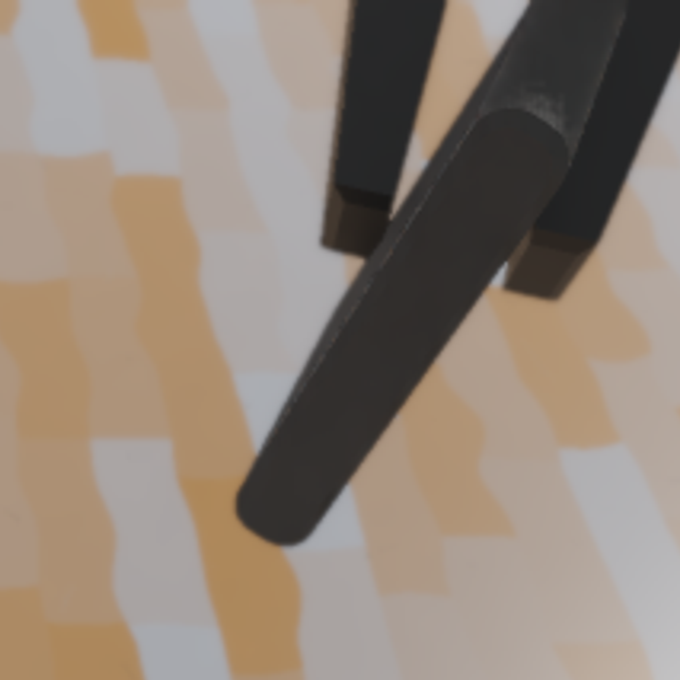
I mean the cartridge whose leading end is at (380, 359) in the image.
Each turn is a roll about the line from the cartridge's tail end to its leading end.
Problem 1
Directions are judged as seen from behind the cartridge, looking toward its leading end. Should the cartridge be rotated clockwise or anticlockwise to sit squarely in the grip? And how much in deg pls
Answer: Clockwise, 16°
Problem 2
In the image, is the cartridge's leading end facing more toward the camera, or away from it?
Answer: Toward
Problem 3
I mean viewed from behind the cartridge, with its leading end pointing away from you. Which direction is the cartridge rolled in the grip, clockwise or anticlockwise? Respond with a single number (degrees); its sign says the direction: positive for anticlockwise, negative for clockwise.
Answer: 16
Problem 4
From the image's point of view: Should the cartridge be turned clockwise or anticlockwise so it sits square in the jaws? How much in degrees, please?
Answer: Anticlockwise, 16°
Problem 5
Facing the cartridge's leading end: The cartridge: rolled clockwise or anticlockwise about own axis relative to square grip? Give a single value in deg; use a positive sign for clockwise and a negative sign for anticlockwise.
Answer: 16
